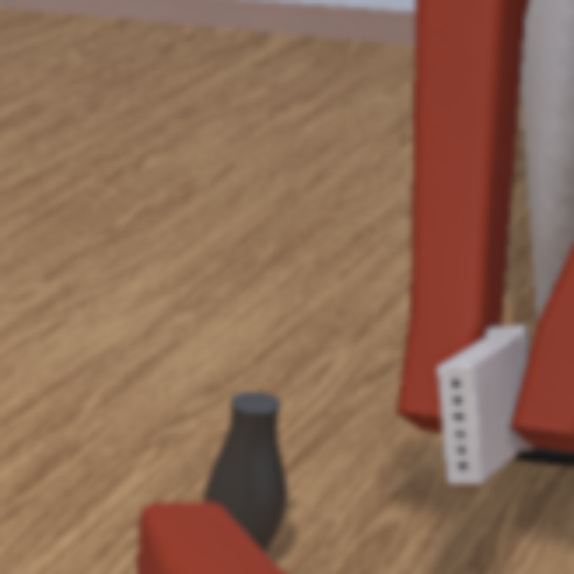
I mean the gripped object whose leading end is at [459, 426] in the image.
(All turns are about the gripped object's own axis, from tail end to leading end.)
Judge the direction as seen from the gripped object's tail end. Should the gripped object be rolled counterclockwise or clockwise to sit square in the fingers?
Counterclockwise
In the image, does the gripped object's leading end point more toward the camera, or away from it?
Toward
